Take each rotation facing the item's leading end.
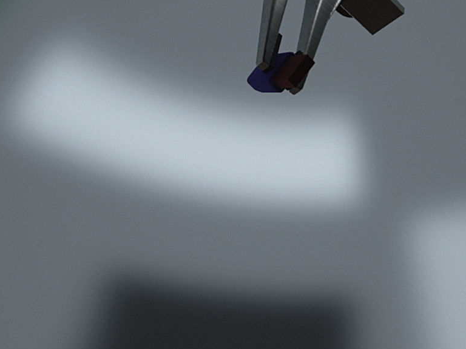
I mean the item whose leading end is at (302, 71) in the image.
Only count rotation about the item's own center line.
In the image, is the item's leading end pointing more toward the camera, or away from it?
Toward
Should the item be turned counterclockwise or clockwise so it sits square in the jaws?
Counterclockwise
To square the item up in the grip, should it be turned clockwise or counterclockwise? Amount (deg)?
Counterclockwise, 8 degrees
